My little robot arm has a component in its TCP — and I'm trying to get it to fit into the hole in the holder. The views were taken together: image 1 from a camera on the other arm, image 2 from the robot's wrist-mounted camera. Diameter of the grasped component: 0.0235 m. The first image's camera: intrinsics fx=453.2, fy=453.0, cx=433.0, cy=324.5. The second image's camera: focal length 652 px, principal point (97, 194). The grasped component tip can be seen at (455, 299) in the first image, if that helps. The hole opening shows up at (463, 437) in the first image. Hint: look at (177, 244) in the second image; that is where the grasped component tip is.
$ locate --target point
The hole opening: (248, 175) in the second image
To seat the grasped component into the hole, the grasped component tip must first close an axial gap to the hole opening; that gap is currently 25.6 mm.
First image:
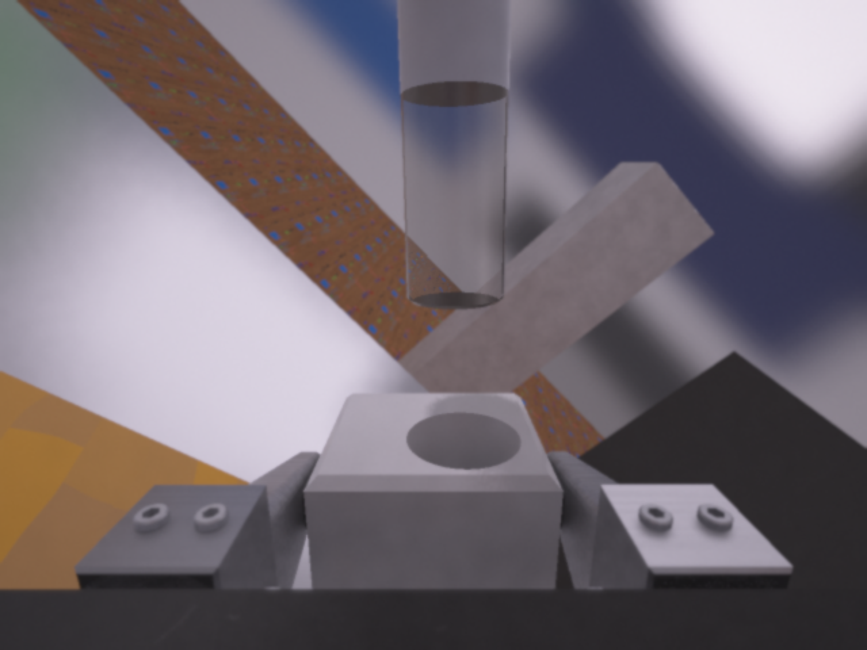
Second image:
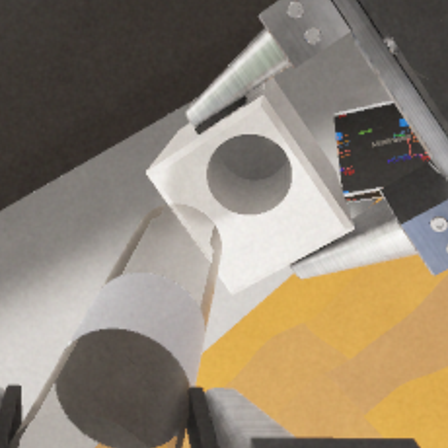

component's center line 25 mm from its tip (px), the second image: (162, 283)
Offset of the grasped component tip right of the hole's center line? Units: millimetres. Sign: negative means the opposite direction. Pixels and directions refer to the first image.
-2
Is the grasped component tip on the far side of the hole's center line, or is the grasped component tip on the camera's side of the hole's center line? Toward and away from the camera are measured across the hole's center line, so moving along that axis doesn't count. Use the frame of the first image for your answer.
far side
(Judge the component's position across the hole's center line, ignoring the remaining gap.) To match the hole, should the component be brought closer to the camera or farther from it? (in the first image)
Closer
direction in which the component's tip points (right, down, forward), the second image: [0.25, -0.29, 0.92]
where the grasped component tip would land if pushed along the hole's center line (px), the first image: (454, 396)
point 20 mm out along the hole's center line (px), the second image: (245, 194)
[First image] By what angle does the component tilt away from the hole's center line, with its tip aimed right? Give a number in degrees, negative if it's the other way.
1
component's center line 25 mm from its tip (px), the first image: (454, 193)
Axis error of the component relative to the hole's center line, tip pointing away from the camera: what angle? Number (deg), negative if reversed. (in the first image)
0
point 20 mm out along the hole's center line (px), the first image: (464, 348)
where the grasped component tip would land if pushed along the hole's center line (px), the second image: (190, 215)
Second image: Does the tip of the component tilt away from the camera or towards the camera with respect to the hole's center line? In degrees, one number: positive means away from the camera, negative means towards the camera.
-1
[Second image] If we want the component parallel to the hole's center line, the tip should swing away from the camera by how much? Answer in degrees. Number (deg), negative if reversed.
1
